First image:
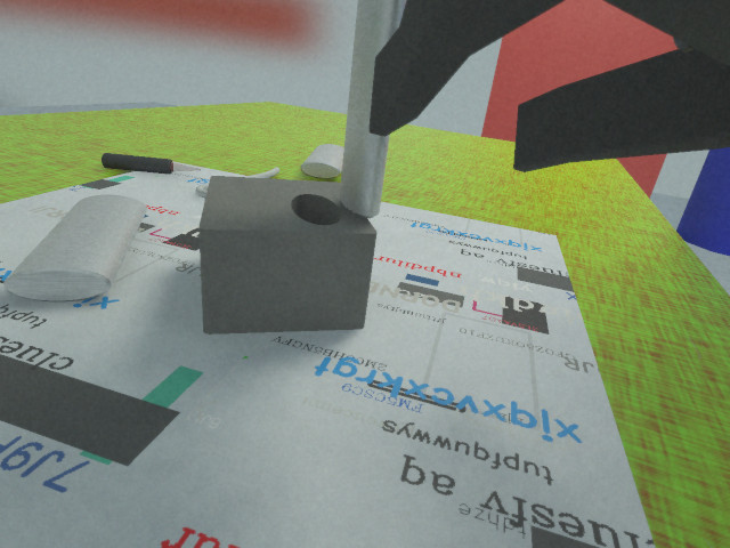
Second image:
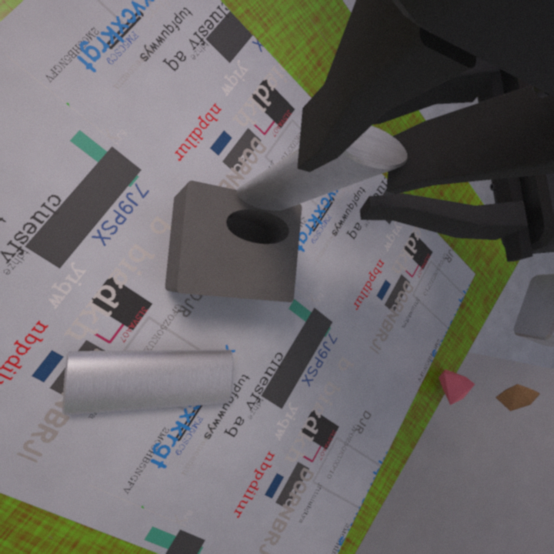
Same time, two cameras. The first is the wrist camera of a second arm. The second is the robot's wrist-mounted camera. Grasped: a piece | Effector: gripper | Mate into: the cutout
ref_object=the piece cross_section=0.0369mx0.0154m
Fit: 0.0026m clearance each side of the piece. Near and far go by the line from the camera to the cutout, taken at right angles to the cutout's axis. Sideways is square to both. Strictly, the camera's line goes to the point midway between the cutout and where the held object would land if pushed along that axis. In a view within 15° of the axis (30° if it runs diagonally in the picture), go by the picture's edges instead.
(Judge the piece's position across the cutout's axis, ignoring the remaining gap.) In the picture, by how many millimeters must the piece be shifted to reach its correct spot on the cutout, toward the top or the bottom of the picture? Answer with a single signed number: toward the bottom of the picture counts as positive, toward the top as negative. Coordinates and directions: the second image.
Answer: +15.2 mm
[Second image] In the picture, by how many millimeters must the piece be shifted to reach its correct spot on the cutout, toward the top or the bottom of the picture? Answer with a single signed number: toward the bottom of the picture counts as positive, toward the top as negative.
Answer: +15.2 mm
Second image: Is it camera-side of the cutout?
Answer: No.
